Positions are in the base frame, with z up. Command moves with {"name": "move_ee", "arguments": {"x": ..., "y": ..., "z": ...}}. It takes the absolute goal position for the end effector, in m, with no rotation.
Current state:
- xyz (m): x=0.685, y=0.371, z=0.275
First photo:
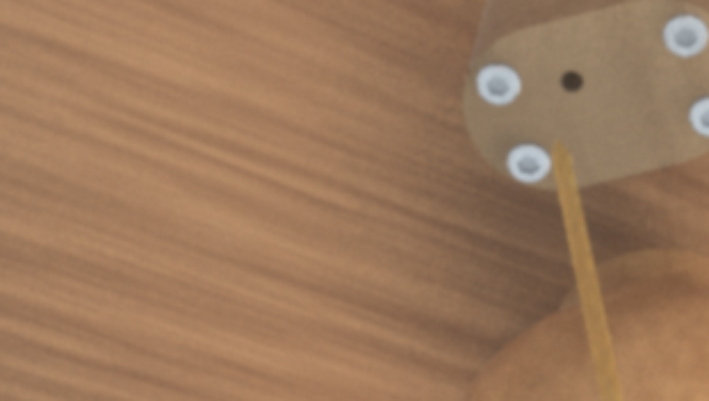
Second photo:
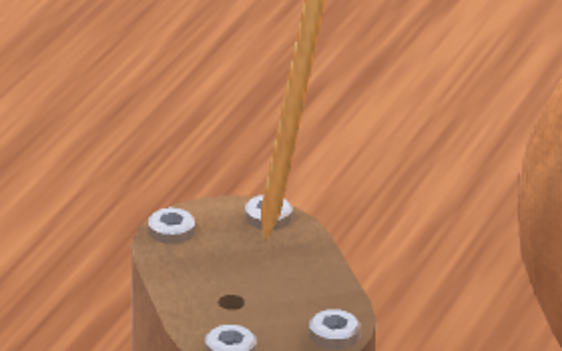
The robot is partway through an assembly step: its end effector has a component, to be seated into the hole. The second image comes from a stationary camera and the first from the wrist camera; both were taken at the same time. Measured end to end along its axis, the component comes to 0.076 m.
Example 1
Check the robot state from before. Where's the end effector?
x=0.685, y=0.371, z=0.275
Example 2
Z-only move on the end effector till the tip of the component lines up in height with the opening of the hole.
{"name": "move_ee", "arguments": {"x": 0.685, "y": 0.371, "z": 0.267}}
